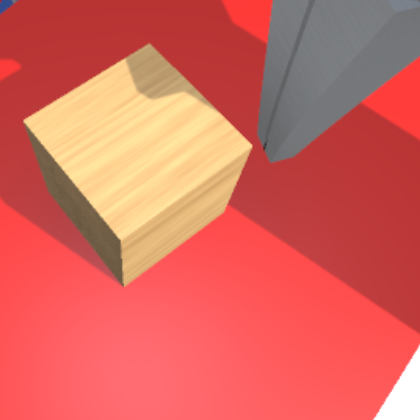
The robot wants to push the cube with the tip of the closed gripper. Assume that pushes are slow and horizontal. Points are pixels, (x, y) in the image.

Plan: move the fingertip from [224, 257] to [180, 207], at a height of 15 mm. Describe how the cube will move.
It slides, and turns counterclockwise by about 10° (seen from above).
